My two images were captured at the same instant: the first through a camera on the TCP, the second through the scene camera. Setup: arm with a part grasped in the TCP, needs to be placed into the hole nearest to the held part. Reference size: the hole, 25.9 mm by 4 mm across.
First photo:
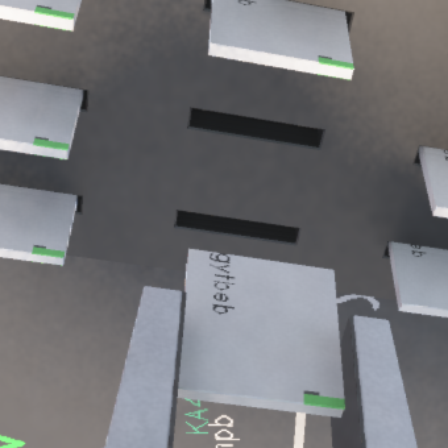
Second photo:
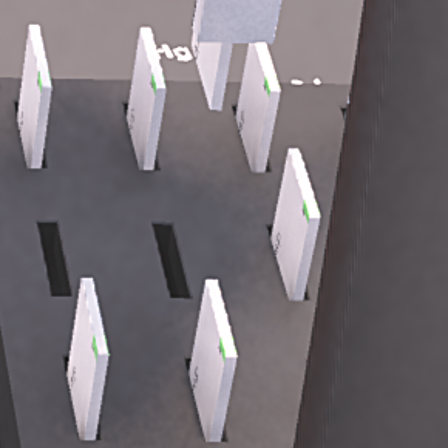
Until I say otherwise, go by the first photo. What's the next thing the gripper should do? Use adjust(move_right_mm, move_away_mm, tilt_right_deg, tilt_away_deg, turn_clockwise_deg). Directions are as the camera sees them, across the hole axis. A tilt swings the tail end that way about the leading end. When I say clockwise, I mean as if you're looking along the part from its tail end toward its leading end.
adjust(-0.5, 0.4, 1, 0, 0)

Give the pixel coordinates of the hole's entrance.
(256, 129)

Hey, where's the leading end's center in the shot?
(261, 263)

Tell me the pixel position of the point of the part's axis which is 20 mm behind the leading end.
(260, 346)

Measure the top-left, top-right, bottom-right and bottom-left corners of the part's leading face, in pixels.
(188, 247), (333, 269), (331, 279), (187, 258)

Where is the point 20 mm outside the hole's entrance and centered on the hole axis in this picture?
(257, 186)

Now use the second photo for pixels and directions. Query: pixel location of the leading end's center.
(205, 77)

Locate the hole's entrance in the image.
(171, 259)

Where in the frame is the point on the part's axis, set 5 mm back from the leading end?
(209, 55)

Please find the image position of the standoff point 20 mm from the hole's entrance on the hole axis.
(186, 176)

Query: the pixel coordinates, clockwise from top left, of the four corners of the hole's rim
(152, 222), (172, 223), (191, 297), (171, 297)

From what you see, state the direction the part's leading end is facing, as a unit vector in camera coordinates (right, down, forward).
[-0.04, 0.76, 0.65]

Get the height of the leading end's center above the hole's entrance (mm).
43.1

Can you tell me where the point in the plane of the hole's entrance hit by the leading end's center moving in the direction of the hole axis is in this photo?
(174, 261)

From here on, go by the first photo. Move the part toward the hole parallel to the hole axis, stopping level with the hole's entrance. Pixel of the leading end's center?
(259, 127)

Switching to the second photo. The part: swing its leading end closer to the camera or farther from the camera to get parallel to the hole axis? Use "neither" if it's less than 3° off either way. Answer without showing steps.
neither
